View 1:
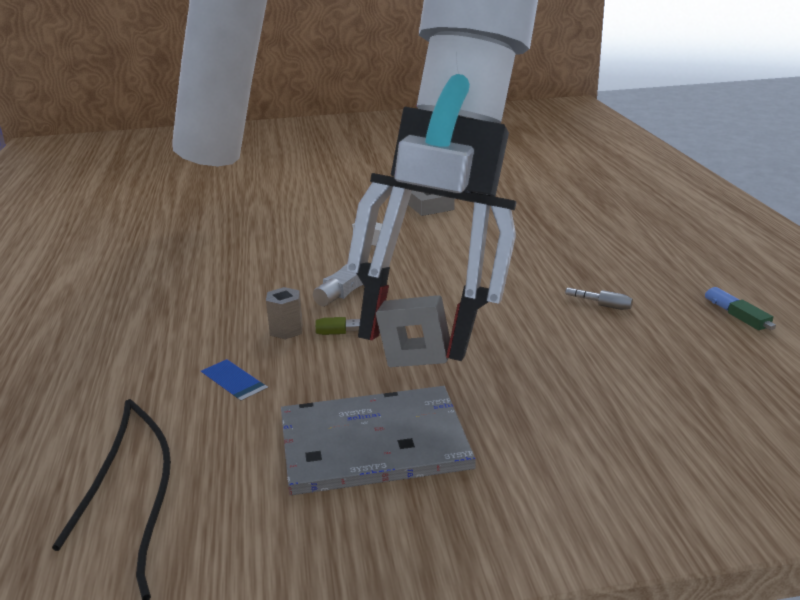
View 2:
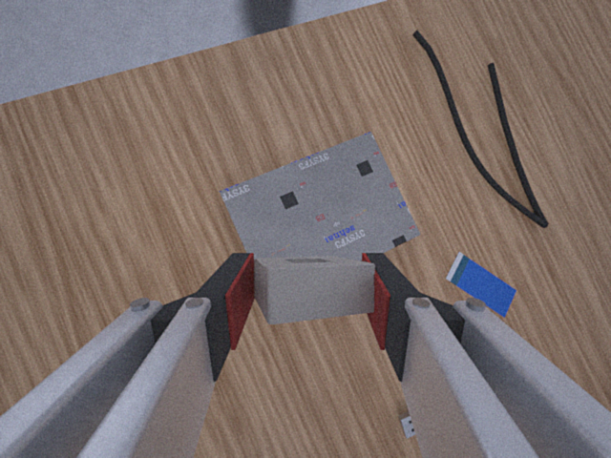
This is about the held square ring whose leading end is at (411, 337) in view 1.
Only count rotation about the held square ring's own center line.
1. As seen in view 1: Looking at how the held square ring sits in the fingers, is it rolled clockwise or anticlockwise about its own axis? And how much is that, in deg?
Anticlockwise, 19°

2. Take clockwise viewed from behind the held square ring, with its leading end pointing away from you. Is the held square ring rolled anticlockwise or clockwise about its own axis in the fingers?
Clockwise

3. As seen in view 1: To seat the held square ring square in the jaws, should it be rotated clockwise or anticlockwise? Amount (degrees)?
Clockwise, 19°
